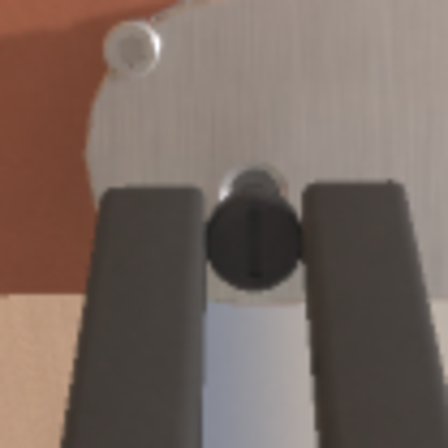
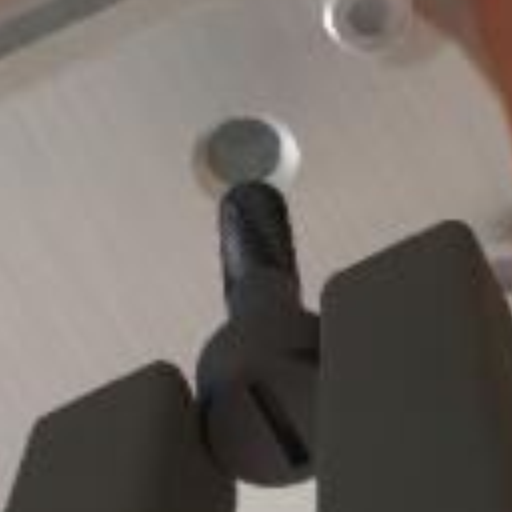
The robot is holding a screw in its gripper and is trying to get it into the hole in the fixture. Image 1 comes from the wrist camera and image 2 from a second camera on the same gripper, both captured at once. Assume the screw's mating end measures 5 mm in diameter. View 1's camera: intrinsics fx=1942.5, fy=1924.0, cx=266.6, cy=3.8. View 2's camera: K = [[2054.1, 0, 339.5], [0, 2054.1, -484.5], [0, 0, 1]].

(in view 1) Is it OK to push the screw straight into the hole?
Yes. It's lined up and straight, so slide it straight in.
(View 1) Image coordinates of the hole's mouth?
(254, 195)
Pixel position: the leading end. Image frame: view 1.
(253, 207)
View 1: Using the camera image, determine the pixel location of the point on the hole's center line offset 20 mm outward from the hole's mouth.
(256, 226)
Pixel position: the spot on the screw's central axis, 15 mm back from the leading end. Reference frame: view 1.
(254, 231)
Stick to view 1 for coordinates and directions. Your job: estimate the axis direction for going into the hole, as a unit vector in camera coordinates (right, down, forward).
[-0.02, -0.06, 1.00]
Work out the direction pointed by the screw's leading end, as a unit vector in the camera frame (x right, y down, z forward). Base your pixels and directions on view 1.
[-0.01, -0.05, 1.00]
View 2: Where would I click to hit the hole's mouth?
(244, 159)
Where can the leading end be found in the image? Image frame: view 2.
(252, 210)
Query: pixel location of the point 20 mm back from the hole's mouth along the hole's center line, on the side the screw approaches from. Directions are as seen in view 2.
(264, 331)
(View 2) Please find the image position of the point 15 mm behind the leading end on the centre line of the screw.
(270, 347)
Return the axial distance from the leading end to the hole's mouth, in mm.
6.9
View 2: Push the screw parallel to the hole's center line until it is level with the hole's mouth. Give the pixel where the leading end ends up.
(246, 156)
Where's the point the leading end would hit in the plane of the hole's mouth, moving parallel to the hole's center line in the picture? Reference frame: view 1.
(252, 196)
